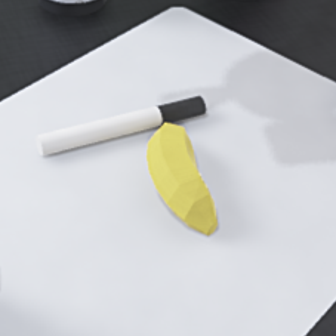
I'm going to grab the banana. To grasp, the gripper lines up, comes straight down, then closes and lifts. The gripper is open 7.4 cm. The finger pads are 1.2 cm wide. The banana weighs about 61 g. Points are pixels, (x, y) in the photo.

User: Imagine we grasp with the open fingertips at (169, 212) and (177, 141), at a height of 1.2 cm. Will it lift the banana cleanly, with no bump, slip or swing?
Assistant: No
